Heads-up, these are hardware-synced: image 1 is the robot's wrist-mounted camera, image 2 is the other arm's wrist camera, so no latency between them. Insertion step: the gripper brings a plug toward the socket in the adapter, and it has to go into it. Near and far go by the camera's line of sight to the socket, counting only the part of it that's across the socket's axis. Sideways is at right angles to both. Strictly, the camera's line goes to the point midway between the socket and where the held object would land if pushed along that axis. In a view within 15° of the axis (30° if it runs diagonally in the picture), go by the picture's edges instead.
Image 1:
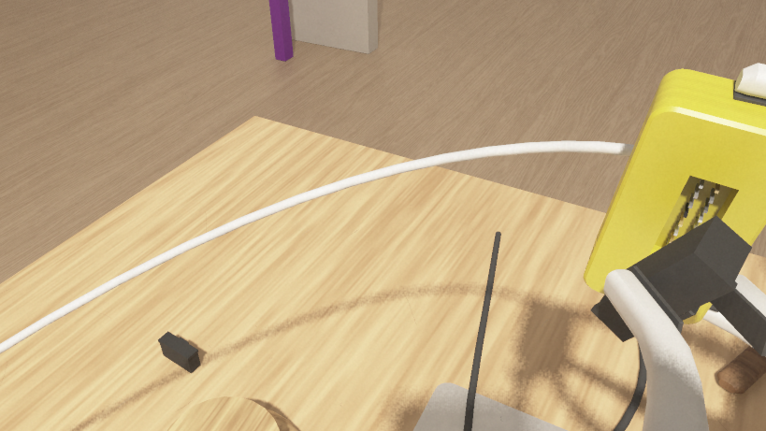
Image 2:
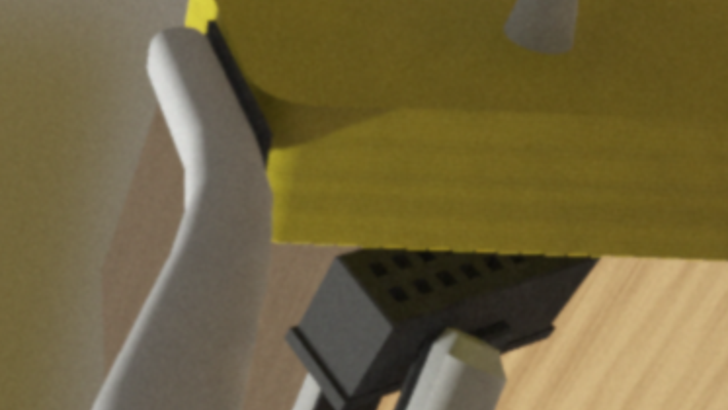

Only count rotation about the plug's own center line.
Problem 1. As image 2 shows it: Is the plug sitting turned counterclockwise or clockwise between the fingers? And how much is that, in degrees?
counterclockwise, 25°
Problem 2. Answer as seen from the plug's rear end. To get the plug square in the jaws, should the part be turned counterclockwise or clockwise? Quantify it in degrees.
counterclockwise, 25°
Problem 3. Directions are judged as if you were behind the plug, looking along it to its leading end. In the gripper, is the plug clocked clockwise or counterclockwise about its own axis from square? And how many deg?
clockwise, 25°
